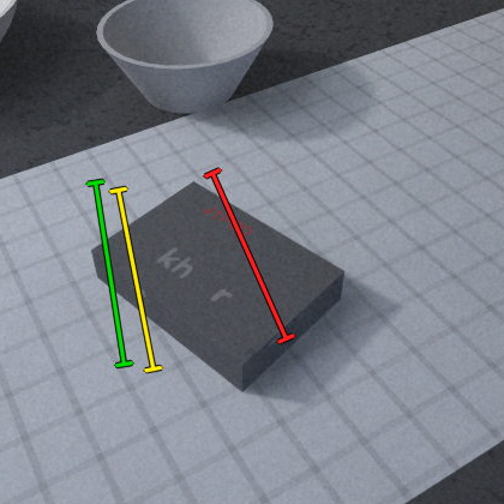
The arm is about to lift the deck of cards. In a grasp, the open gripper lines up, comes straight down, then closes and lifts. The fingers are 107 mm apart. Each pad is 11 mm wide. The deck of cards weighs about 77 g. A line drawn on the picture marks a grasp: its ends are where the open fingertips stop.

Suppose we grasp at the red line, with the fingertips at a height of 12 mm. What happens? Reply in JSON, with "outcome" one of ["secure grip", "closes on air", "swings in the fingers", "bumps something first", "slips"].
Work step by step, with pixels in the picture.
Open fingertips: (212, 173) and (286, 338)
Way in: a finger hits the deck of cards at (278, 332).
Answer: {"outcome": "bumps something first"}
